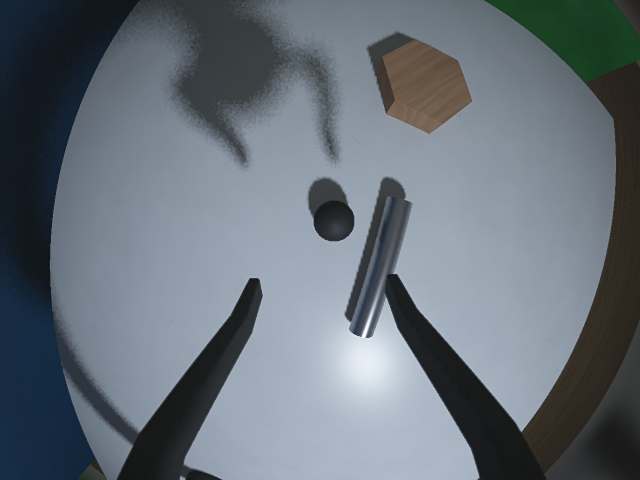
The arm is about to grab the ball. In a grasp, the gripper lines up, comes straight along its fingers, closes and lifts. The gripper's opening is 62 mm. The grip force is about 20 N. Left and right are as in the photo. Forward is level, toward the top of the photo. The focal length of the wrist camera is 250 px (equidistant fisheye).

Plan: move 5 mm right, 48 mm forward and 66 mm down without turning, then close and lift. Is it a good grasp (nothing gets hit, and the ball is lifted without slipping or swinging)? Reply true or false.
false
